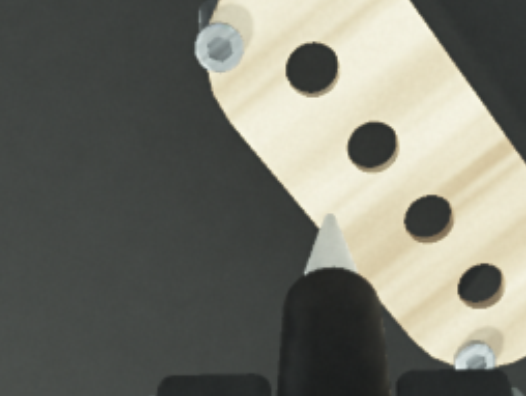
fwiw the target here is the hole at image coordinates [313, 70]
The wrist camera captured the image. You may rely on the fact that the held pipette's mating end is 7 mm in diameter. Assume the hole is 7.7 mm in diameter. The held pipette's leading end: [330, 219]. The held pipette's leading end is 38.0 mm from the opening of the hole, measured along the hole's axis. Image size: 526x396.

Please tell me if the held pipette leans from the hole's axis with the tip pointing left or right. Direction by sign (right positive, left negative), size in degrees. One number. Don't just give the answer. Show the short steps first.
Tip at [330, 219]
30 mm back along its center line: [332, 337]
If it were straight, that would be at [369, 336]
The difference has a component of 36.4 px left
At about 11.35 px/mm, that's 36.4 / 11.35 = 3.2 mm
Its back end leans asin(3.2 / 30) = 6° that way, so its tip points right
Final answer: 6
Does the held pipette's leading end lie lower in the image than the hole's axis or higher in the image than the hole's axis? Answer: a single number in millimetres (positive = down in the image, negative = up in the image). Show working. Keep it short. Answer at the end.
Tip at [330, 219], hole at [313, 70]
Gap along the axis ≈ 38.0 mm
Pushed straight in, it lands at [299, 127]
Its miss has a component of 56.7 px down in the image
Scale that way ≈ 7.12 px/mm
Offset = 56.7 / 7.12 = 8.0 mm
Final answer: 8.0
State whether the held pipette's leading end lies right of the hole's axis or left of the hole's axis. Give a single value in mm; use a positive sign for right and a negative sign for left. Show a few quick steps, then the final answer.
Tip at [330, 219], hole at [313, 70]
Gap along the axis ≈ 38.0 mm
Pushed straight in, it lands at [299, 127]
Its miss has a component of 15.0 px left
Scale that way ≈ 7.14 px/mm
Offset = 15.0 / 7.14 = 2.1 mm
Final answer: -2.1
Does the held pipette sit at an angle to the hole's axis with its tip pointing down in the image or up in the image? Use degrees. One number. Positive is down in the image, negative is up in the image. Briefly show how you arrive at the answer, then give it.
Tip at [330, 219]
30 mm back along its center line: [332, 337]
If it were straight, that would be at [369, 336]
The difference has a component of 0.4 px down in the image
At about 10.3 px/mm, that's 0.4 / 10.3 = 0.0 mm
Its back end leans asin(0.0 / 30) = 0° that way
Final answer: 0
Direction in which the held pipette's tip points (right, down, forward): [-0.02, -0.44, 0.90]
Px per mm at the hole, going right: 7.2
